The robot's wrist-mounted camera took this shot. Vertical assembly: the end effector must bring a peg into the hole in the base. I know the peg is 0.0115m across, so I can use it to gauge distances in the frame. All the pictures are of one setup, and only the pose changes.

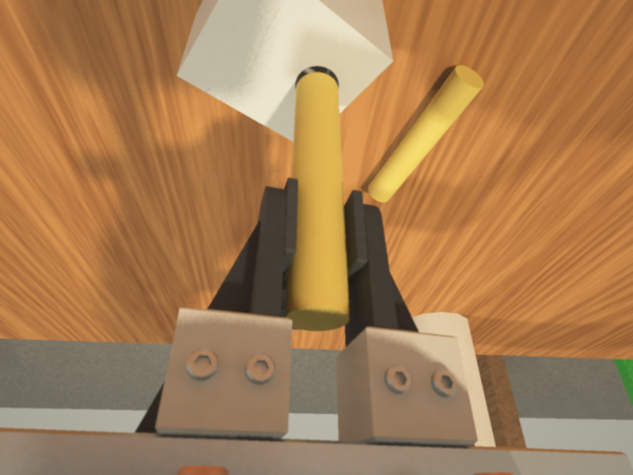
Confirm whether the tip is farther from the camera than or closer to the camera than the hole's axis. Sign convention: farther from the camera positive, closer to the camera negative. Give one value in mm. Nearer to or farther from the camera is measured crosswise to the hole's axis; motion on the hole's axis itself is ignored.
0.0
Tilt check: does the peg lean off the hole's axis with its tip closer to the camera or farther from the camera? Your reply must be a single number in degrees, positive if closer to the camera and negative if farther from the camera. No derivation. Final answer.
0
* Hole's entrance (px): (317, 85)
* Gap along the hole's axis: 2.5 mm

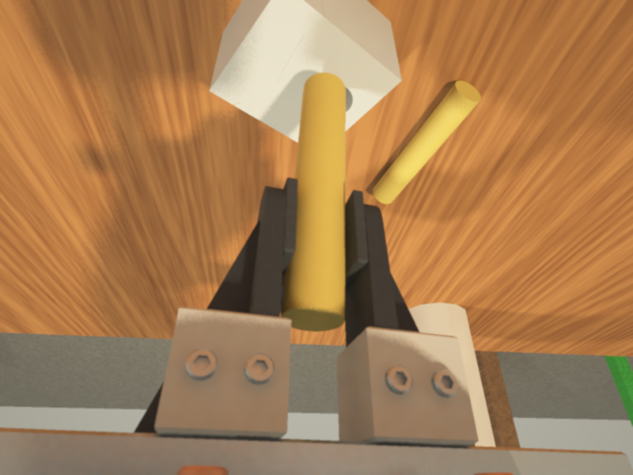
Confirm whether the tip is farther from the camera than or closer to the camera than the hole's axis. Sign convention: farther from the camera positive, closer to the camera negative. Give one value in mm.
-11.4
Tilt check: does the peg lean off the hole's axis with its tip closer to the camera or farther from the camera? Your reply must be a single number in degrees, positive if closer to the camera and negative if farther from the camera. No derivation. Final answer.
0
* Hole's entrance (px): (333, 100)
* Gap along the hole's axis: 10.7 mm

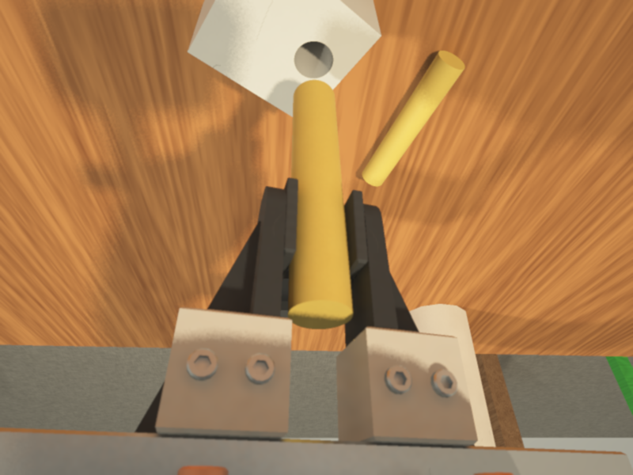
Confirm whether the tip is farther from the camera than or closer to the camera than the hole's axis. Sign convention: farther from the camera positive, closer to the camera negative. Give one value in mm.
-0.1
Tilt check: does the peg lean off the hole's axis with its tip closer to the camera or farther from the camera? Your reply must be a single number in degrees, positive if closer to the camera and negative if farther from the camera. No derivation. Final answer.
0
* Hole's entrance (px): (313, 60)
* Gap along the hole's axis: 19.7 mm

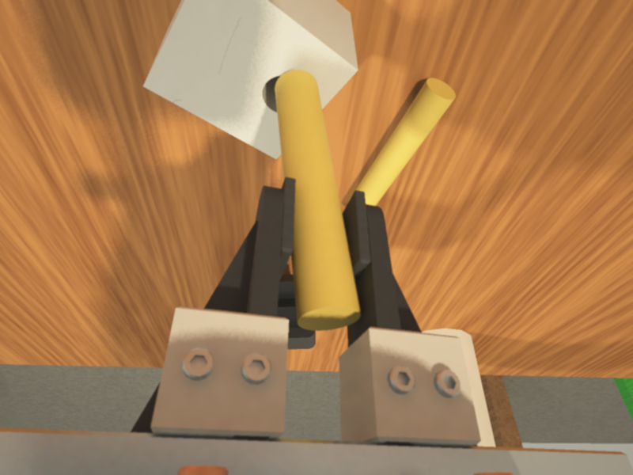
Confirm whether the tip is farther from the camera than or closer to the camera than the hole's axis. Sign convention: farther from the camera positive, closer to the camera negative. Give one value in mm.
-3.0
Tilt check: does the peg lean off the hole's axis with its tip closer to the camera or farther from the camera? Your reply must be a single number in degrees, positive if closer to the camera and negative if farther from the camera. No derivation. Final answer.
4
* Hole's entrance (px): (284, 95)
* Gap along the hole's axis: 0.9 mm

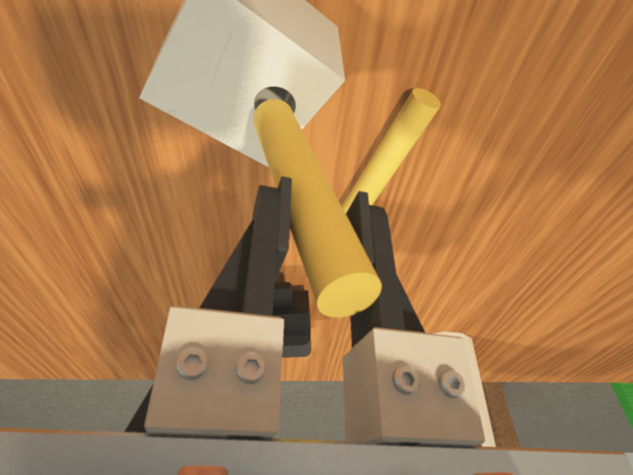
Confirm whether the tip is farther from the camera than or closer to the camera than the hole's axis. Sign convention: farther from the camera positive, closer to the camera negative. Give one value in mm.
1.6
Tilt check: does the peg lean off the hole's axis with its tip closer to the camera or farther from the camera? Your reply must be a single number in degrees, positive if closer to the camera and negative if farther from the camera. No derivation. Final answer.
-9
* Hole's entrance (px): (274, 105)
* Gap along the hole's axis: 4.2 mm

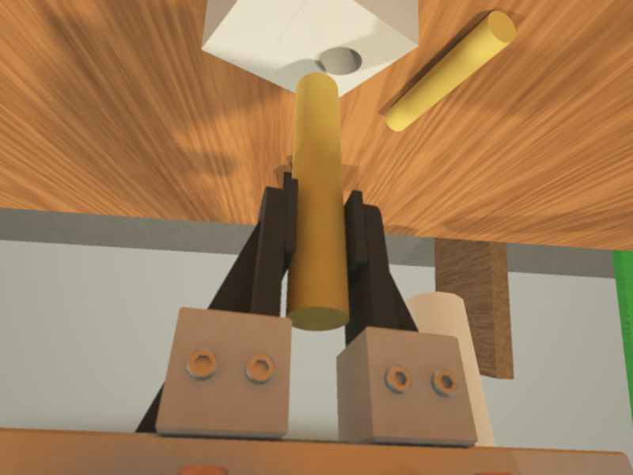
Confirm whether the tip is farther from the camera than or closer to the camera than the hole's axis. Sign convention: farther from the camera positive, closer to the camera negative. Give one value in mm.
0.2
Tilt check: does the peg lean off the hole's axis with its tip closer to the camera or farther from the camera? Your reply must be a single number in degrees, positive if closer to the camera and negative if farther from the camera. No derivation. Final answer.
-21
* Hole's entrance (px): (340, 61)
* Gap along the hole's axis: 9.2 mm

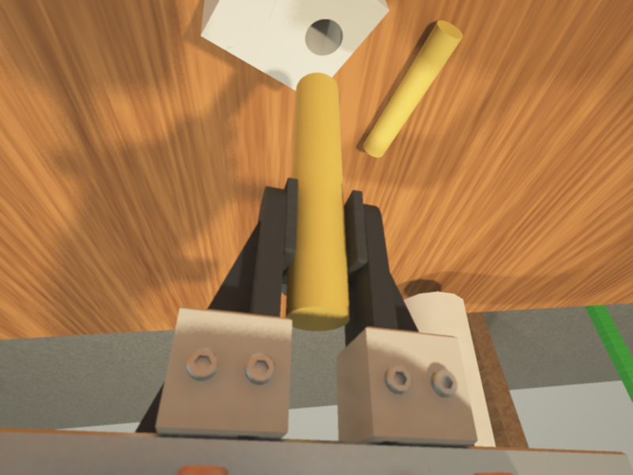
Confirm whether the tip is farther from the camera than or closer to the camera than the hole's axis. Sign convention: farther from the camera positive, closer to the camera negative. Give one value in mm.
-2.7
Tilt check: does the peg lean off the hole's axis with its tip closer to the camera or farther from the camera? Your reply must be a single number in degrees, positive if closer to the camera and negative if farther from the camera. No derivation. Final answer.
-1
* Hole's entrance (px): (324, 38)
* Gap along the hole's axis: 28.4 mm

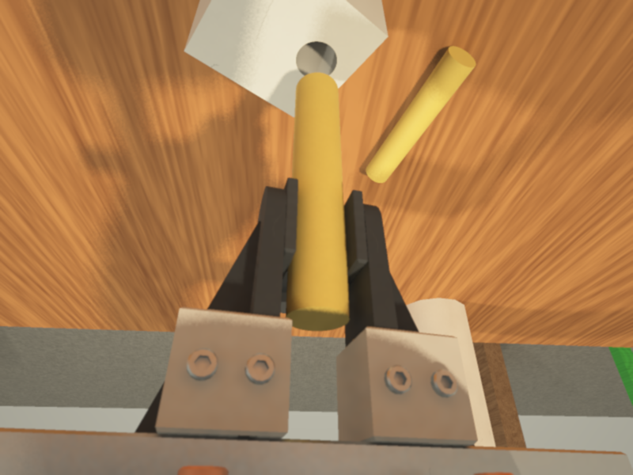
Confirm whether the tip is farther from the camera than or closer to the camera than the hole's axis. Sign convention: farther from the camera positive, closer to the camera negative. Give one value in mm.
-0.1
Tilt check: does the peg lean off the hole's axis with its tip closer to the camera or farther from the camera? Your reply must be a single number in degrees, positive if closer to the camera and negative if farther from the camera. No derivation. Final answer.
0
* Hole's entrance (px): (316, 61)
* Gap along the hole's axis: 14.1 mm
